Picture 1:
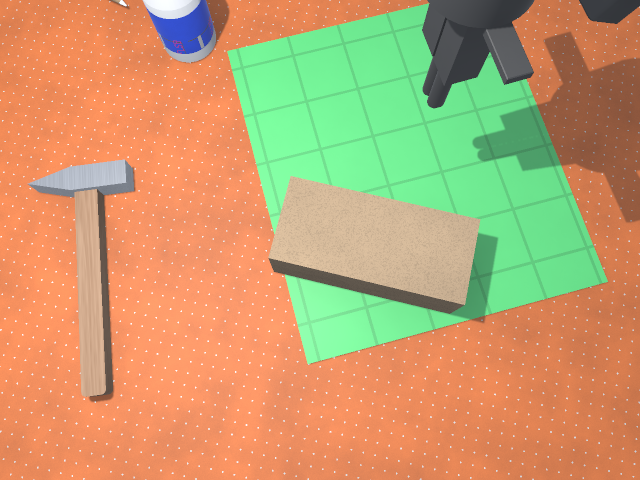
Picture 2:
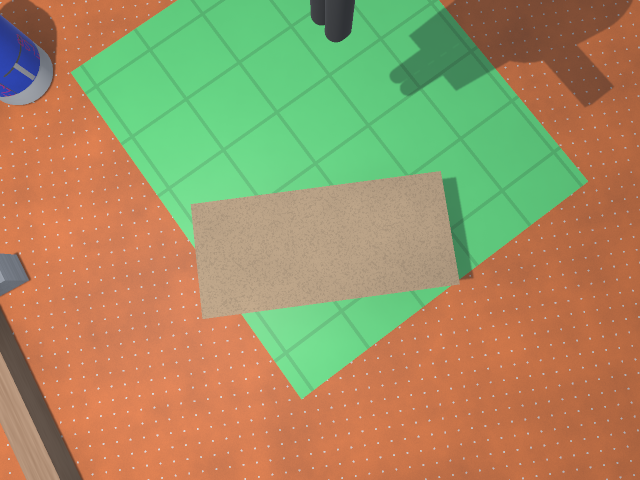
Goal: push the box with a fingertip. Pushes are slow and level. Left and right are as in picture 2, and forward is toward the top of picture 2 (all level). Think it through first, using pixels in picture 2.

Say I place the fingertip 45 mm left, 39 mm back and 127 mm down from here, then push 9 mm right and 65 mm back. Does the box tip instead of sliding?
Center of mass: (323, 247)
Path: (270, 176) to (280, 259)
The push is 10 mm up, and the edge of the base is 43 mm past the center of mass.
Tipping takes table friction over about 4.3, and most tables have less.
Answer: No.
